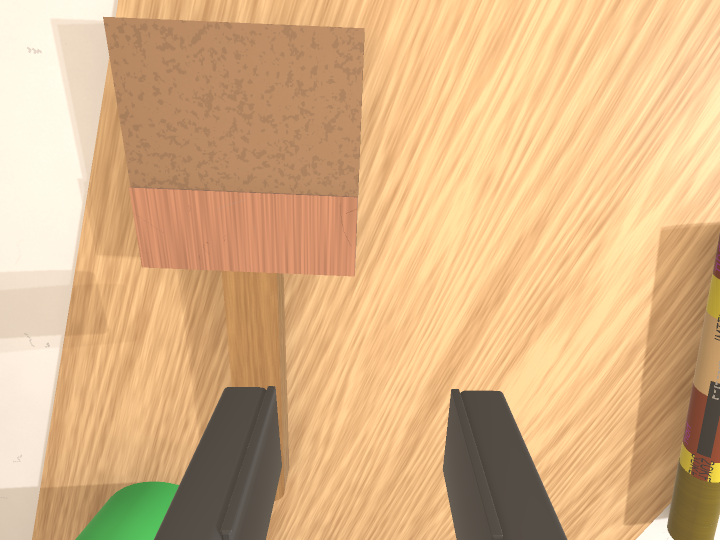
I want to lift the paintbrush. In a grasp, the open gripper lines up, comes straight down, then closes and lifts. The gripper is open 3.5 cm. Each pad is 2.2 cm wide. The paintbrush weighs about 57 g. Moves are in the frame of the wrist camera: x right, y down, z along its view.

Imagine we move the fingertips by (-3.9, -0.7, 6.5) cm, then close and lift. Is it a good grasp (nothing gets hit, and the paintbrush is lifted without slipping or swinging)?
Yes

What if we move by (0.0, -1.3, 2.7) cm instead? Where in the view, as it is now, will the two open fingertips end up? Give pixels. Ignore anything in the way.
(297, 342) and (426, 344)

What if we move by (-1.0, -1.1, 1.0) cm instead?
(245, 366) and (396, 368)
